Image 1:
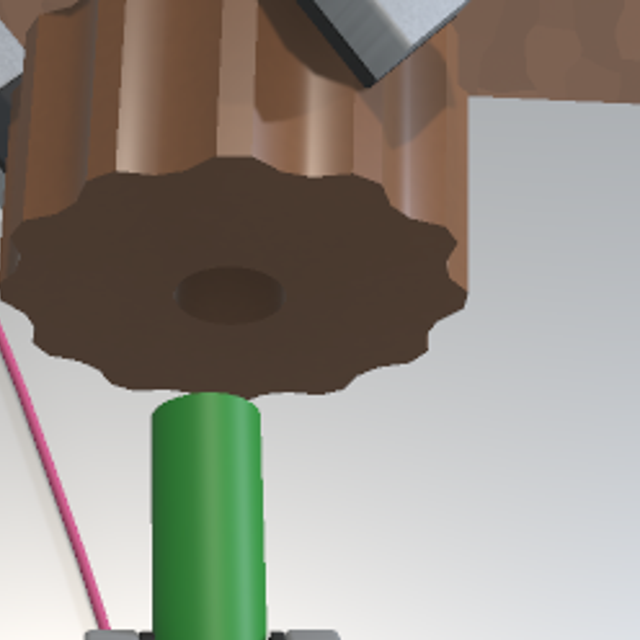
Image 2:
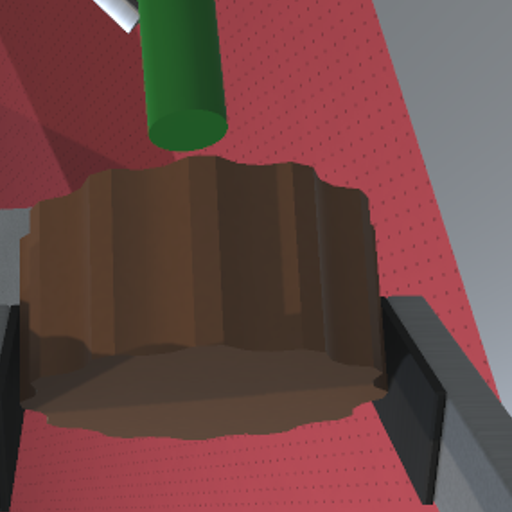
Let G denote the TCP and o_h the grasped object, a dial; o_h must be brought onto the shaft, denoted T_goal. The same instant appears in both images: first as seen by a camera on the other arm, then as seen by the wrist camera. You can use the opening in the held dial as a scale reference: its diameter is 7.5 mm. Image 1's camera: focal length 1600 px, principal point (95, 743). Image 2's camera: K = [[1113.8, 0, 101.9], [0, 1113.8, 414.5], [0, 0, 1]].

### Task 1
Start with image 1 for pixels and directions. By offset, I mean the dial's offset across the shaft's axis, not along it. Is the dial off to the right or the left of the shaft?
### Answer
It's off to the right.
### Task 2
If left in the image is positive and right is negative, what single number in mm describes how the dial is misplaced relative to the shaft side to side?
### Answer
-2 mm
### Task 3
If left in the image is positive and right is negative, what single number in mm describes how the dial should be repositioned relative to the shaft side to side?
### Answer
+2 mm
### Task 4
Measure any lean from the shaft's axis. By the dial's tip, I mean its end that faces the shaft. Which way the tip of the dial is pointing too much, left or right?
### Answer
It points too much to the left.
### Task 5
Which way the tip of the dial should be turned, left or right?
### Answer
It should be turned to the right.
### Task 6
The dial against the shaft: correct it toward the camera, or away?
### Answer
toward the camera
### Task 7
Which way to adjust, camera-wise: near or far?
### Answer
Near.
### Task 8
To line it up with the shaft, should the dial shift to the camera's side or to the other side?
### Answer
the camera's side
